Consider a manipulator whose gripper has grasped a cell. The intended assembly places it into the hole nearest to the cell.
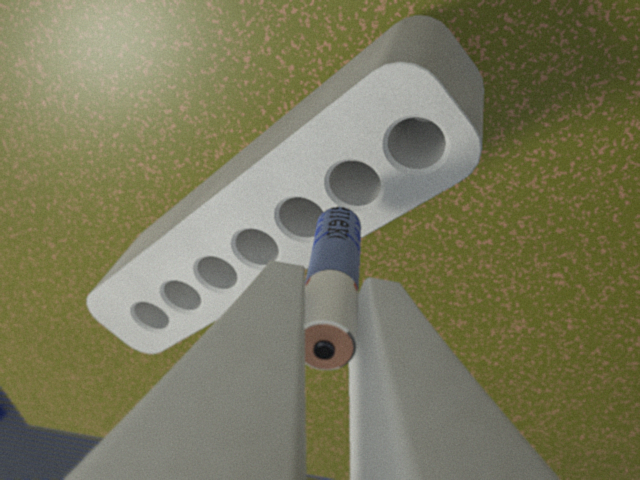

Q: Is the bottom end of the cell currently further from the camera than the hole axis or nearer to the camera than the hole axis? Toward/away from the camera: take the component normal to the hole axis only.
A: further
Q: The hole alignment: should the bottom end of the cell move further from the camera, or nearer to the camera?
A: nearer
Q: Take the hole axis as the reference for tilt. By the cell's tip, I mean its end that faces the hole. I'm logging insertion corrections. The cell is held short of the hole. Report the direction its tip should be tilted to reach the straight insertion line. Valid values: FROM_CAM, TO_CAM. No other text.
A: TO_CAM
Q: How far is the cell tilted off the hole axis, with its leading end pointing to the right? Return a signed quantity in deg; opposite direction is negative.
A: -6
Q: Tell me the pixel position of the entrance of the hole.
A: [353, 186]
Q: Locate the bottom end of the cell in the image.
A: [339, 225]
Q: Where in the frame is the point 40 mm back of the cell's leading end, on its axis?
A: [326, 332]
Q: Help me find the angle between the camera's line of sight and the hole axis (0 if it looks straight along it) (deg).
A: 34°
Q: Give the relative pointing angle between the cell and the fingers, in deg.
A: 13°
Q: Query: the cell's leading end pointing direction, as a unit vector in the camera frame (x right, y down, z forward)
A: [0.09, -0.47, 0.88]
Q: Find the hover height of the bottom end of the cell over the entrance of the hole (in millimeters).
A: 10.8 mm
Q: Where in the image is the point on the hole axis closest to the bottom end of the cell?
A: [344, 210]
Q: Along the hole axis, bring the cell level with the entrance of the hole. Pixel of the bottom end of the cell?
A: [348, 201]
